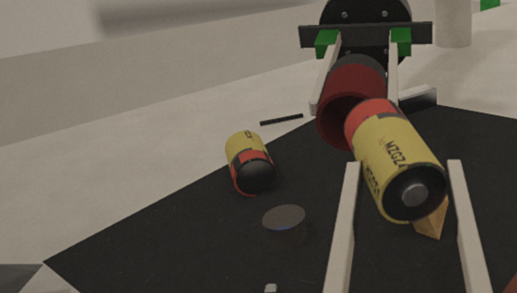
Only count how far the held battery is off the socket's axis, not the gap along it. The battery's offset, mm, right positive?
12.5 mm

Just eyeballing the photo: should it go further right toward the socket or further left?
It should go further left.

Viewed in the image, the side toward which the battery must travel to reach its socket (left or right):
Left

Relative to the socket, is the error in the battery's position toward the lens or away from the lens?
Toward the lens

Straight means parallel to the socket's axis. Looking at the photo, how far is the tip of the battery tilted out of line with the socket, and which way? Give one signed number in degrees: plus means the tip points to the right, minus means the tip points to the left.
-19°

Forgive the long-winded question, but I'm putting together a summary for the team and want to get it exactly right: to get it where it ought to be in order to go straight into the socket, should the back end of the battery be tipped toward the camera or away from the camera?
Away

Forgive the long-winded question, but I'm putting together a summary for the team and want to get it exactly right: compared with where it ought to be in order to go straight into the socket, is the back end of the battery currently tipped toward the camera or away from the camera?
Toward
